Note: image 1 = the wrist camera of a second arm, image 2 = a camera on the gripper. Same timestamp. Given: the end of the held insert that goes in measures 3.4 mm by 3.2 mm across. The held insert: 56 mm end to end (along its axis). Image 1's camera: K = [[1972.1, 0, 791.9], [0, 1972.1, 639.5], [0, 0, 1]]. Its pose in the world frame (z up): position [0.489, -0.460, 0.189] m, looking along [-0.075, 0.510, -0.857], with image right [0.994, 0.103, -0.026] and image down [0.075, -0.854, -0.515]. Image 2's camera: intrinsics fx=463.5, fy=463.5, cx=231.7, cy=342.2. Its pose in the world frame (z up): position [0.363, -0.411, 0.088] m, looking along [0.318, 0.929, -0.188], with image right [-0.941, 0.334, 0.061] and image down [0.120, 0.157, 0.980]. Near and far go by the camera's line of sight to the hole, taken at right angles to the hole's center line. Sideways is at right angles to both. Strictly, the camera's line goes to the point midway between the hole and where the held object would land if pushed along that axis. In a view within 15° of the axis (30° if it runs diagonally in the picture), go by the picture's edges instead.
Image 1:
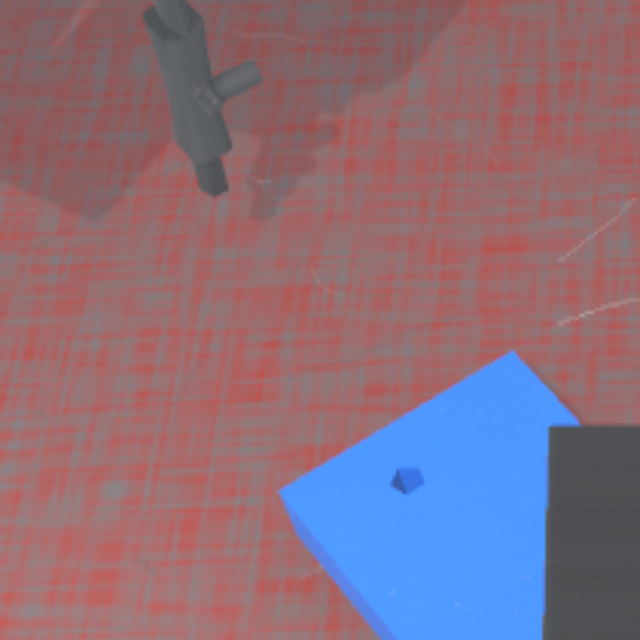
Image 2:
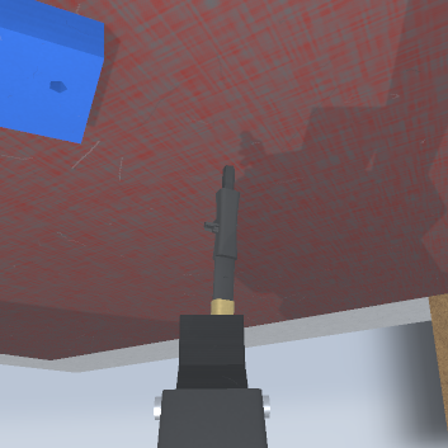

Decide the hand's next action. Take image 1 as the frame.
Swing the held insert's rear end 5 degrees to the left and 3 degrees away from the viewer, pivoting on its leading end. Move the held insert 9.2 mm to the right and 43.5 mm toward the viewer. Then guide it straight in.
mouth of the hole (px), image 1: (407, 479)
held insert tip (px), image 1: (214, 186)
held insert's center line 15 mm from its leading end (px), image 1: (191, 93)
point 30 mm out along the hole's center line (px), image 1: (349, 304)
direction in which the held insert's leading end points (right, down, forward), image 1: [-0.08, 0.50, 0.86]
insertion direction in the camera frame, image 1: [0.03, 0.51, 0.86]
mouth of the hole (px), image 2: (58, 86)
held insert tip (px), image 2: (229, 168)
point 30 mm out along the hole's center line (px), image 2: (56, 208)
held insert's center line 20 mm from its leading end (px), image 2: (225, 237)
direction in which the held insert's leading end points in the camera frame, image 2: [0.04, -0.99, 0.16]
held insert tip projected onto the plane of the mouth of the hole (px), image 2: (227, 138)
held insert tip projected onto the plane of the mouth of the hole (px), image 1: (235, 238)
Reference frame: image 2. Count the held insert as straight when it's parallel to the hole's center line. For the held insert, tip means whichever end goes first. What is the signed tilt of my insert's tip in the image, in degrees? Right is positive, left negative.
6°
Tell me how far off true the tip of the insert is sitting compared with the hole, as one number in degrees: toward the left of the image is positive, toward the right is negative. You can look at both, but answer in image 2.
-6°
